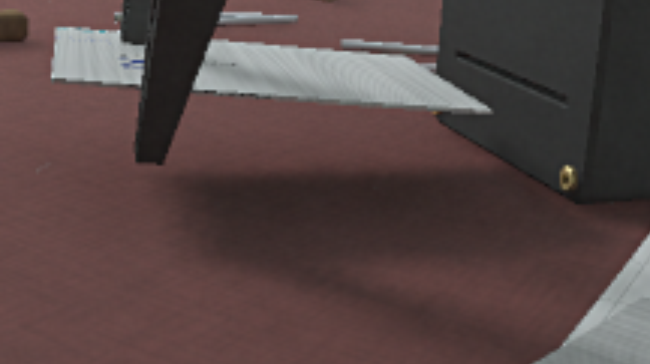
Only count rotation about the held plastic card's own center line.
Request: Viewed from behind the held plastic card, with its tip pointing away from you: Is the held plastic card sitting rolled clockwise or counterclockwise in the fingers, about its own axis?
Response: counterclockwise
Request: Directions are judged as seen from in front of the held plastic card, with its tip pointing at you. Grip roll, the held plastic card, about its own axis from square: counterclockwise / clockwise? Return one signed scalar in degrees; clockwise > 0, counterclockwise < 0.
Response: 22
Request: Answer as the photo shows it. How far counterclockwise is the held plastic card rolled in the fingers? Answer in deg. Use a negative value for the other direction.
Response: 22
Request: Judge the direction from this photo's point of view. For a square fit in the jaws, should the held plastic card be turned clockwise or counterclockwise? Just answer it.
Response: clockwise
